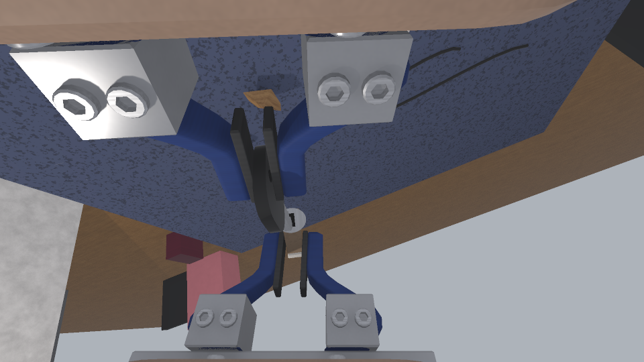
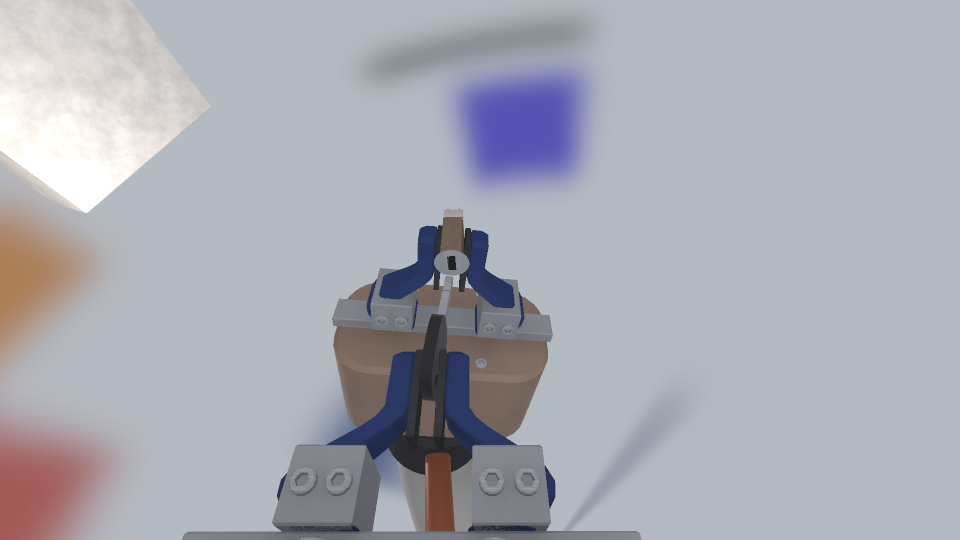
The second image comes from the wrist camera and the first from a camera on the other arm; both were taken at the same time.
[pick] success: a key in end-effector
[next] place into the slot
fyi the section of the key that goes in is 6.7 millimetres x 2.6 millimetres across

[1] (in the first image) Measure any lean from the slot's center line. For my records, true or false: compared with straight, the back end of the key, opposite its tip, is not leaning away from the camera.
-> True

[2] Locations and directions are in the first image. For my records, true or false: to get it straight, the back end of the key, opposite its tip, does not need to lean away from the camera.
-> False

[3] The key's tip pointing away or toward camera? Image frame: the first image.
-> away

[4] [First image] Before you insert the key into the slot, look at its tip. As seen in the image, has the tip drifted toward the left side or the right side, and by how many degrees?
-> The right side, 7 degrees

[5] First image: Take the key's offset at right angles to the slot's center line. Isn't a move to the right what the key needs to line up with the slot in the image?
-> Yes

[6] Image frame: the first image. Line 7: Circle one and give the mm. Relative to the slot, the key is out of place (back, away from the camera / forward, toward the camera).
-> Forward, toward the camera, 4.5 mm

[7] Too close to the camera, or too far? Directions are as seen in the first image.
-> Too close.

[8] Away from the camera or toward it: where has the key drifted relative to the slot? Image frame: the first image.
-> Toward it
